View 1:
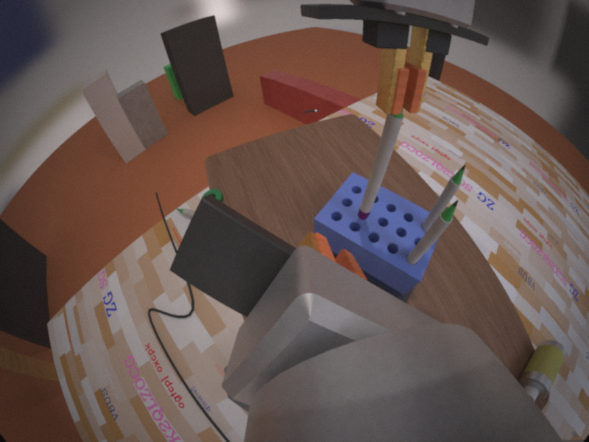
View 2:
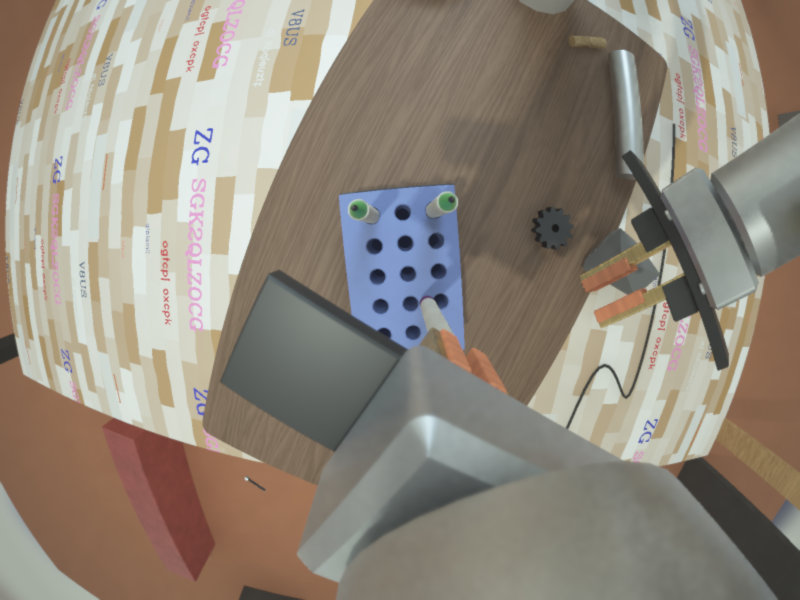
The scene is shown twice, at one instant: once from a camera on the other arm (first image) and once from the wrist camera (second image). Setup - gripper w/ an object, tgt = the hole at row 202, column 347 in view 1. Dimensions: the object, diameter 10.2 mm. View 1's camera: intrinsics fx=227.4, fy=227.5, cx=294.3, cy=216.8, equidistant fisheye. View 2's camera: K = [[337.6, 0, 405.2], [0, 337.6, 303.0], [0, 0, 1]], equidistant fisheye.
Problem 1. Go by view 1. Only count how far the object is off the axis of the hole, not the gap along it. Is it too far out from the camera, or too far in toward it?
Too far in toward the camera, 17.6 mm.
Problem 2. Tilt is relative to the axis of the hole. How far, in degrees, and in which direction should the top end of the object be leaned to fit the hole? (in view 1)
2° to the left
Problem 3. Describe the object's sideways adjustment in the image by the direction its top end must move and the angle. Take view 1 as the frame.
Left, 2°
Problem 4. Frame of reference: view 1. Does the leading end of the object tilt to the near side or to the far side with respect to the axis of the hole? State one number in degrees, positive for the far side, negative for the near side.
1
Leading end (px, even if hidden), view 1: [362, 215]
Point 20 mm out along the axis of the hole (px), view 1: [349, 189]
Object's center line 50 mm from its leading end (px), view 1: [375, 180]
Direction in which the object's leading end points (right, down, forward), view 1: [0.04, 0.54, 0.84]
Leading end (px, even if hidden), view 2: [427, 302]
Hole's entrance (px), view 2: [413, 333]
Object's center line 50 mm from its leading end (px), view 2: [433, 318]
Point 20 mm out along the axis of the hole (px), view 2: [414, 342]
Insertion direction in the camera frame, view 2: [-0.01, -0.22, 0.98]
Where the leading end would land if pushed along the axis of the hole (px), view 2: [426, 300]
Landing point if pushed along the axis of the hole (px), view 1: [361, 219]
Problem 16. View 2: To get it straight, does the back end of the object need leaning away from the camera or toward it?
Away from the camera
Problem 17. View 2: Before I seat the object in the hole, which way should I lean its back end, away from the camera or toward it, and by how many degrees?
Away from the camera, by 2 degrees.
